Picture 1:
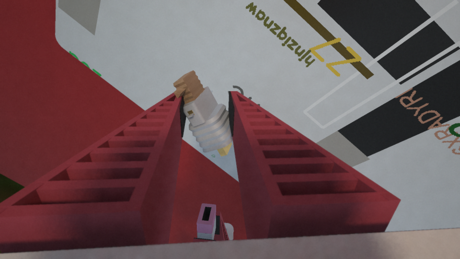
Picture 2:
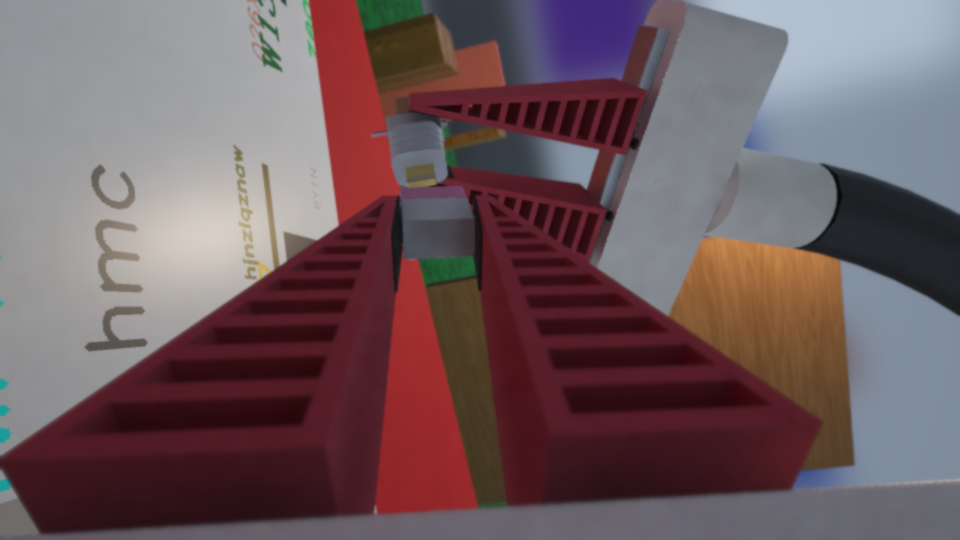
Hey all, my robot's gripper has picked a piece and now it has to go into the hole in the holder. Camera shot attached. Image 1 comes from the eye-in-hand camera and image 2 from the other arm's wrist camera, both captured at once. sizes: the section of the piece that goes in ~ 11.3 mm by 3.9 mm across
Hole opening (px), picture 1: x=206, y=213
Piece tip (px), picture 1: x=226, y=150
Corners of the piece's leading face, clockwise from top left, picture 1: x=226, y=145, x=231, y=144, x=227, y=155, x=221, y=156
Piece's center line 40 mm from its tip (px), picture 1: x=191, y=90
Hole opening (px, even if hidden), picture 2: x=431, y=204
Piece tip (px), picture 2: x=422, y=183
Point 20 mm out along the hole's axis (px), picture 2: x=427, y=181
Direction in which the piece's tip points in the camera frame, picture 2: [0.16, 0.84, -0.52]
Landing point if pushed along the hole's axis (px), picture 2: x=433, y=242
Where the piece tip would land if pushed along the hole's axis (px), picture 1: x=224, y=215

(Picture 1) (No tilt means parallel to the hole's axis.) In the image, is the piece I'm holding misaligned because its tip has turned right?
Yes

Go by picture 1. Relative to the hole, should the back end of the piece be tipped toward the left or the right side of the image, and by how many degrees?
Toward the right side, 29.0 degrees

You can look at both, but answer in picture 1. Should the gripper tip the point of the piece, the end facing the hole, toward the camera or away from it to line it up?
Away from it

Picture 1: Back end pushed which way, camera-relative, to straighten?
Toward the camera.

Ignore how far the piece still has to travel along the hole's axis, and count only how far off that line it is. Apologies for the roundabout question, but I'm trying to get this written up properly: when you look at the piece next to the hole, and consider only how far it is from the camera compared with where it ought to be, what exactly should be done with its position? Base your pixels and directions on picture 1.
Move it farther from the camera

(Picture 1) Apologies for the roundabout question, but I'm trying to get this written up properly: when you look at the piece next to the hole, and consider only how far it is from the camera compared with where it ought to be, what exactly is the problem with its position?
It's too close to the camera

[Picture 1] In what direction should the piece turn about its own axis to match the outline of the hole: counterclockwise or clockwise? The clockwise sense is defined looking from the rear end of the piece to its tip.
Counterclockwise

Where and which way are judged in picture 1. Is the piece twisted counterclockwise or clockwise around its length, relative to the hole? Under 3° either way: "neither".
Clockwise

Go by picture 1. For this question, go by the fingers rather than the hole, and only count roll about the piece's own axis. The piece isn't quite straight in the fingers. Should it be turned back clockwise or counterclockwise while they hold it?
It should be turned back counterclockwise, 22.7 degrees.

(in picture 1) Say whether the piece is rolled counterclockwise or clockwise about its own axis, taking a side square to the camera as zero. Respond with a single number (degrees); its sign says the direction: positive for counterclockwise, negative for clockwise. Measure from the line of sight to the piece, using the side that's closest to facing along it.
-31.9
